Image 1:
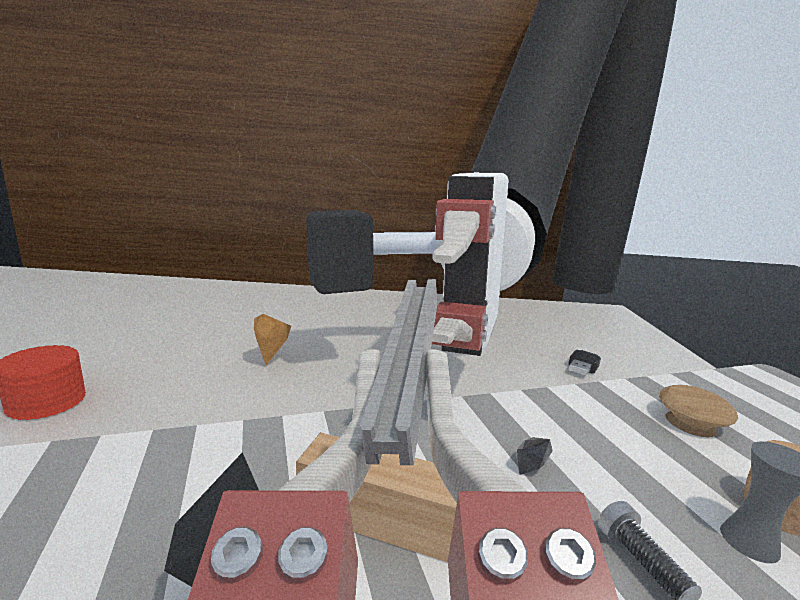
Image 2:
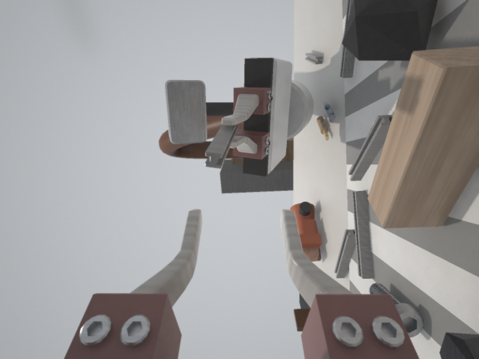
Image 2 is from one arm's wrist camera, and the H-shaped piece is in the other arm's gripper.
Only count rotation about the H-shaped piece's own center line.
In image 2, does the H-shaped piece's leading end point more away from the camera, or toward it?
Toward
